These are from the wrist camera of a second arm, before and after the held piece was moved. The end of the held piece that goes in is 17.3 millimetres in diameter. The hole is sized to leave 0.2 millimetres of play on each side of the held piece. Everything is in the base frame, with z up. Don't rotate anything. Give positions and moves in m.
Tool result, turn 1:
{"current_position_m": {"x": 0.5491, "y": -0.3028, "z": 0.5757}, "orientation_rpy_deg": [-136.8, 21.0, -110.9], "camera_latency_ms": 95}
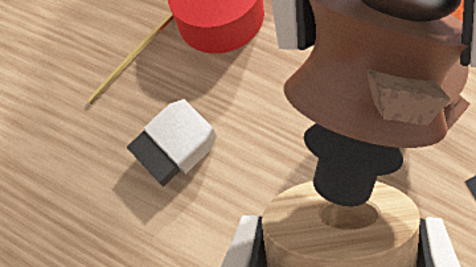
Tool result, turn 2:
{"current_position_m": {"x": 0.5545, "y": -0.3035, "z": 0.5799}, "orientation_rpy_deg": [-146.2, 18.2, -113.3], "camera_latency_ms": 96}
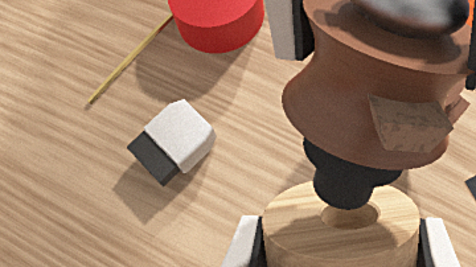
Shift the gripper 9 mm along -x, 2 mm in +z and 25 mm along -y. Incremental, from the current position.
{"x": -0.0090, "y": -0.0250, "z": 0.0020}

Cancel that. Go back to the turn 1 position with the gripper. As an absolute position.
{"x": 0.5491, "y": -0.3028, "z": 0.5757}
